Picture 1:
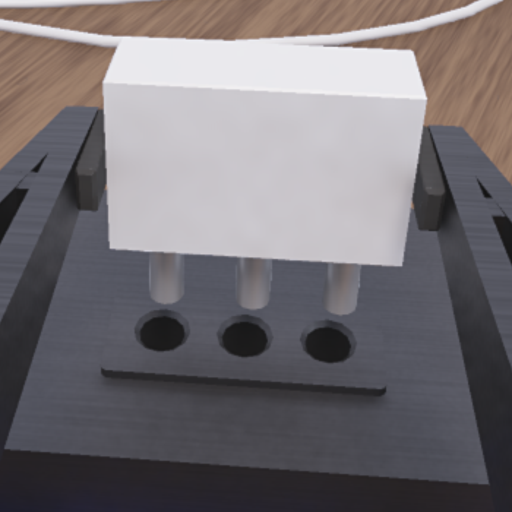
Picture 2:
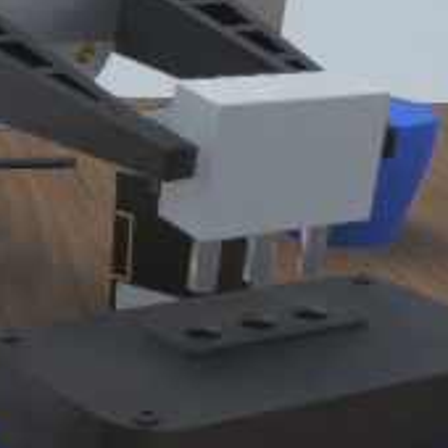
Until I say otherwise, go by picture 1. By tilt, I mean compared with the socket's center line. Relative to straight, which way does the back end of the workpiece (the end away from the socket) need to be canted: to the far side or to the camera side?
Camera side
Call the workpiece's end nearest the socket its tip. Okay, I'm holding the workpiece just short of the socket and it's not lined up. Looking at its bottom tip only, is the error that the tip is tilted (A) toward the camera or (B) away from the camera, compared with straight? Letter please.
A
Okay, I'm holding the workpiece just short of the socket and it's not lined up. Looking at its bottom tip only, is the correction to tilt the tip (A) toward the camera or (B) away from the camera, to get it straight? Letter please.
B
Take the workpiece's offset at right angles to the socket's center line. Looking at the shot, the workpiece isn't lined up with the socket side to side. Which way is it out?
Right
